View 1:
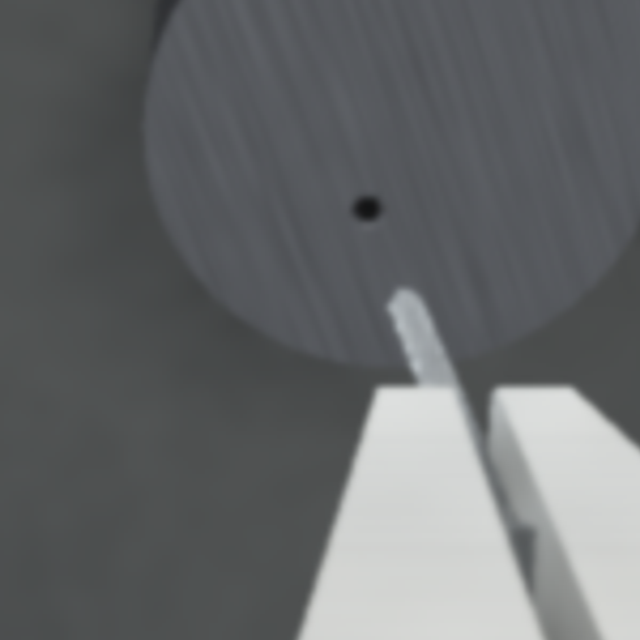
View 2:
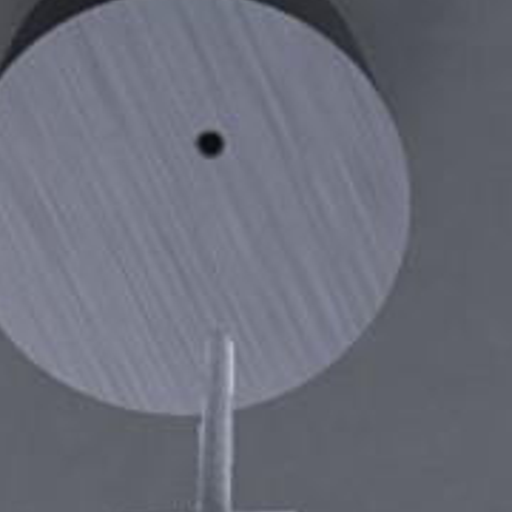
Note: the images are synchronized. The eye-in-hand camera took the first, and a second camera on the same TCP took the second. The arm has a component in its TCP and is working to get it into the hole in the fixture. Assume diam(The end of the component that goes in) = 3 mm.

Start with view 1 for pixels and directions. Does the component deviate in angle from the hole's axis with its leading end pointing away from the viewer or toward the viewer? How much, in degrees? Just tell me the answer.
away, 4°
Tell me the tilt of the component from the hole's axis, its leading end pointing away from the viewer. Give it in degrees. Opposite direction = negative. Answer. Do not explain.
4
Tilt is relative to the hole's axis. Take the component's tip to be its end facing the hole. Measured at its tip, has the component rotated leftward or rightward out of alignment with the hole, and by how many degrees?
Leftward, 4°
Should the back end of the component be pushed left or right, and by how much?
Left, 4°
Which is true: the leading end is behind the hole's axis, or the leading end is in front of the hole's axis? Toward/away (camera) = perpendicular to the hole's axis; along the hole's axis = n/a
in front
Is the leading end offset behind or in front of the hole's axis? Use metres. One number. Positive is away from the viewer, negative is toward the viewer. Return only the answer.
-0.007
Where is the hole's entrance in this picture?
(368, 211)
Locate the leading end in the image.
(399, 290)
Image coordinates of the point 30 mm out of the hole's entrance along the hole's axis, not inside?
(389, 317)
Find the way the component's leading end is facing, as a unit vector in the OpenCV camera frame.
[-0.04, -0.37, 0.93]
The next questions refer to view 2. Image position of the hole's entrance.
(209, 144)
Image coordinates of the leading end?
(220, 325)
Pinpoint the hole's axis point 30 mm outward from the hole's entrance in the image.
(213, 226)
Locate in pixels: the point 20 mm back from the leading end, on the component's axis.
(216, 430)
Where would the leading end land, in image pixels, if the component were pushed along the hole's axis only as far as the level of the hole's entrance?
(214, 198)
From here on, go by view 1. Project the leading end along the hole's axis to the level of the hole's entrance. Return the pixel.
(369, 150)
